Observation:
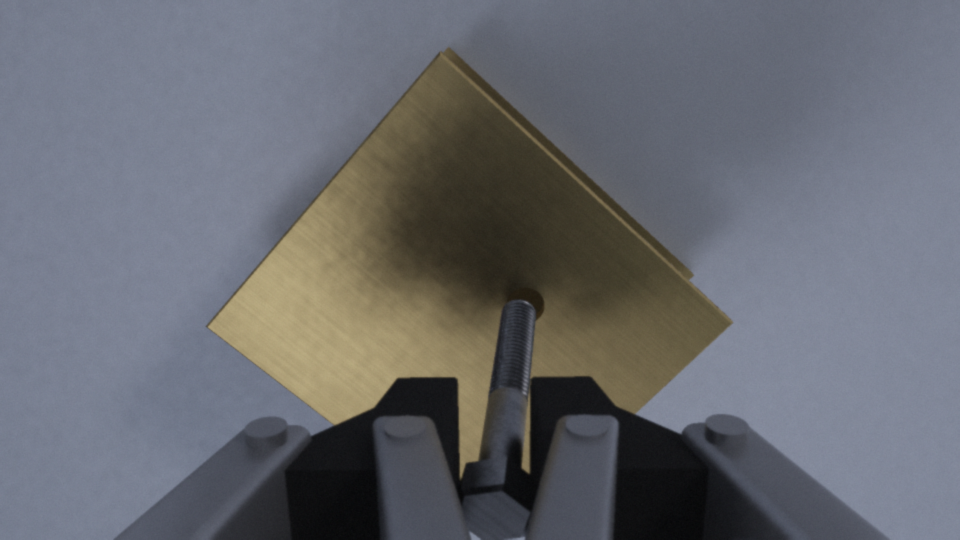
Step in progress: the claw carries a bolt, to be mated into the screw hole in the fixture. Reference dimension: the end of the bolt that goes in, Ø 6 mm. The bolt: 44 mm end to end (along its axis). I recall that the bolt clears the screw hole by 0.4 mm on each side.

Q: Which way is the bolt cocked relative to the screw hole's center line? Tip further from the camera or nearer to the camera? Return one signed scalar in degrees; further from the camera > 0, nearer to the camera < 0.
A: -13

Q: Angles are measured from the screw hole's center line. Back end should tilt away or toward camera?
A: toward

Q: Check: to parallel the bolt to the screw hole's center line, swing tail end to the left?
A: no

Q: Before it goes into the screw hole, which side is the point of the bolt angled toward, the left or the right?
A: It's angled toward the right.

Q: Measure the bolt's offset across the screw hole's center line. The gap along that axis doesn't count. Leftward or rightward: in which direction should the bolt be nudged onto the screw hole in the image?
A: Rightward

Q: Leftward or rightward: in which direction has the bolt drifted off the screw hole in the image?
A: Leftward

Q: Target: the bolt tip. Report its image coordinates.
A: (518, 313)

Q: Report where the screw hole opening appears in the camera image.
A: (525, 305)

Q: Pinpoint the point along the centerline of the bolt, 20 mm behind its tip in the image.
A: (509, 388)

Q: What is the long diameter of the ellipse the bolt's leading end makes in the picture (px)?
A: 34

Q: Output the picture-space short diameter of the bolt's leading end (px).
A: 28

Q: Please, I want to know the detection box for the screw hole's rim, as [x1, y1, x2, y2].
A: [506, 287, 544, 323]

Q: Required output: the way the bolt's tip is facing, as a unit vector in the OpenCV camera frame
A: [0.11, -0.51, 0.85]

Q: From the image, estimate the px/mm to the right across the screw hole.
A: 5.7

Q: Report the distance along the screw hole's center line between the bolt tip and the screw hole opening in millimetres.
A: 3.4 mm

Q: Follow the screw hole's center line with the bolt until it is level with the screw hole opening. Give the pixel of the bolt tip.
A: (518, 306)

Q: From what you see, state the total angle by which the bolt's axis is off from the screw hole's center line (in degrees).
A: 15
